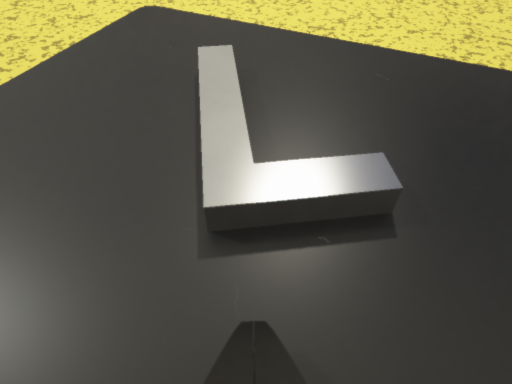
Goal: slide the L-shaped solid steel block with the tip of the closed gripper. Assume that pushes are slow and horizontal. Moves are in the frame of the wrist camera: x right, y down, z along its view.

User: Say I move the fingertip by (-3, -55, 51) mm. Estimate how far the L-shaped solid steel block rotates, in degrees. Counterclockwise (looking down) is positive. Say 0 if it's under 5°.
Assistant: 0

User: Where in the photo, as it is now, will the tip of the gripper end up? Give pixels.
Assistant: (247, 183)
